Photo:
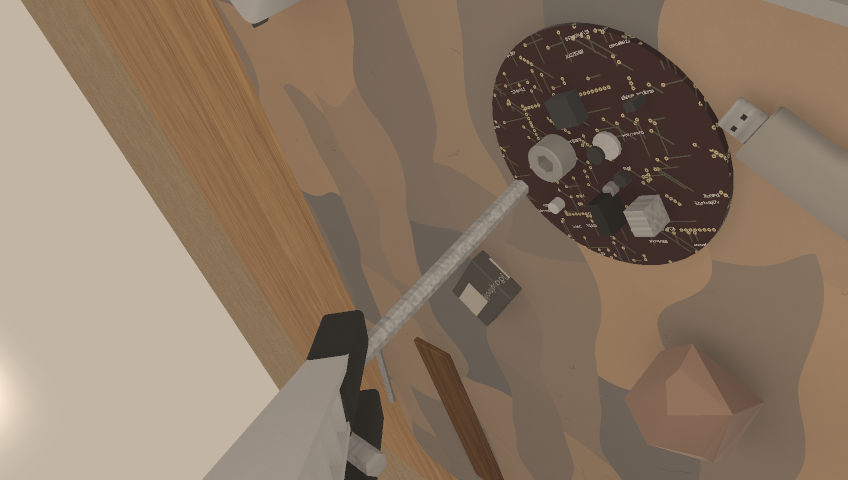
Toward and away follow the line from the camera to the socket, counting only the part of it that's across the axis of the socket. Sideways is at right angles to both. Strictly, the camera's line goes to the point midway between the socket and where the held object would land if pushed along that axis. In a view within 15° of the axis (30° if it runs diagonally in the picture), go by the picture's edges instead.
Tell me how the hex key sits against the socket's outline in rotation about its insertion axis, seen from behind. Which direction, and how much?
Clockwise, 8.4 degrees

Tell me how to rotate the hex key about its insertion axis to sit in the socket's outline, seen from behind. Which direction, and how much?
Counterclockwise, 8.4 degrees

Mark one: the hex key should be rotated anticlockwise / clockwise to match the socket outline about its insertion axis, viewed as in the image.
anticlockwise

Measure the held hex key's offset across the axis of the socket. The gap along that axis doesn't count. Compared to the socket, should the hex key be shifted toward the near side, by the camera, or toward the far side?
Toward the far side, 2.5 mm.

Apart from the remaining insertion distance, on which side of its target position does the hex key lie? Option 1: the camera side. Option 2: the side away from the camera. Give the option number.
1

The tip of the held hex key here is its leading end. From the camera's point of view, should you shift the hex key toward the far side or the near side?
The far side

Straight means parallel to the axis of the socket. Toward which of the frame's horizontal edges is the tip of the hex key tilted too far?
Toward the top edge

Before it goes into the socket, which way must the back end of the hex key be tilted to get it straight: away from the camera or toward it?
The back end must be tilted 2.3° toward the camera.

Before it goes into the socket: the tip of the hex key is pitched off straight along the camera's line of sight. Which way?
Toward the lens
